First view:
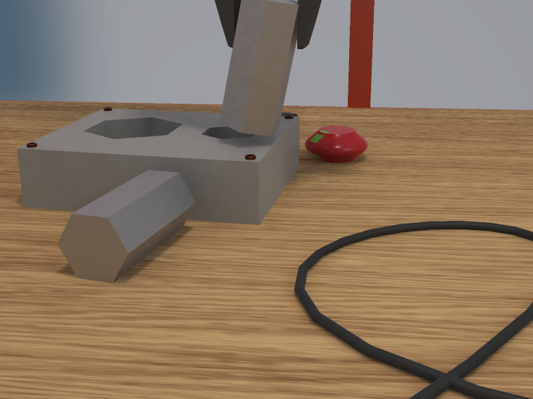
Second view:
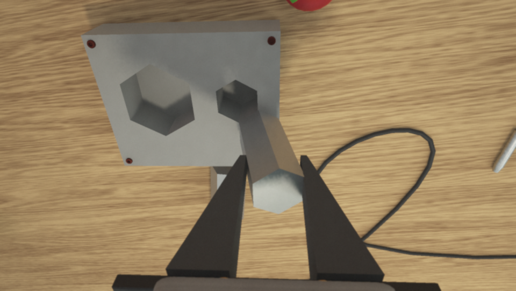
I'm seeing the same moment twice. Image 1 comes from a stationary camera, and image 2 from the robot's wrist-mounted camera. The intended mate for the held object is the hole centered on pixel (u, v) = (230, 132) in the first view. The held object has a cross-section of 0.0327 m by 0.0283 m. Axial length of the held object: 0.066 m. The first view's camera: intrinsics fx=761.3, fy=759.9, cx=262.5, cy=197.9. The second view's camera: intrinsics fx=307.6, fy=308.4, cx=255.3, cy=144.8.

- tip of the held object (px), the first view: (249, 126)
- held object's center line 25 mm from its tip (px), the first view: (258, 79)
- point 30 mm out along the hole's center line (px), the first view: (229, 78)
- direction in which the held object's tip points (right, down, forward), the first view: [-0.19, 0.92, 0.34]
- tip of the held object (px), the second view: (259, 130)
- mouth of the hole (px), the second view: (237, 102)
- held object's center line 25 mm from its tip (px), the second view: (265, 149)
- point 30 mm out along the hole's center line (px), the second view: (232, 123)
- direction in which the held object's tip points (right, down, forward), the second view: [-0.15, -0.54, 0.83]
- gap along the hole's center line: 8.2 mm
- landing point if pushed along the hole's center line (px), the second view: (259, 124)
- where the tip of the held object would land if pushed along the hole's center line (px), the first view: (249, 141)

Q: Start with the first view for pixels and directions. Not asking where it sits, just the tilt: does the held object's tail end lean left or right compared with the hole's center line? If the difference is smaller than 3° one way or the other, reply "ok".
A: right

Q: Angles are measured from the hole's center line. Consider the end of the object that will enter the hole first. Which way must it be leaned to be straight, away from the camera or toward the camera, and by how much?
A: Toward the camera, 2.6°

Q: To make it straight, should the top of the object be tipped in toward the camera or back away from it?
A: It should be tipped 2.6 degrees back away from the camera.

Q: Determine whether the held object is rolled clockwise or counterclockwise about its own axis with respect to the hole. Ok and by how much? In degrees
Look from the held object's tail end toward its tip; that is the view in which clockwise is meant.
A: 0.1° clockwise

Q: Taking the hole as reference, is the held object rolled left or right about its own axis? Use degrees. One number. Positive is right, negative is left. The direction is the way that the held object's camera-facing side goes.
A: -0.1

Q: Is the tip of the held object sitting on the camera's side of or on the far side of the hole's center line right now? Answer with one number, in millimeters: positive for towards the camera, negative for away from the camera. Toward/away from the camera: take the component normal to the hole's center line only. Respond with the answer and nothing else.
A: 21.8

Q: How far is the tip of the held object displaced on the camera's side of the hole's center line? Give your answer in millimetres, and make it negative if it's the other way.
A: 21.8
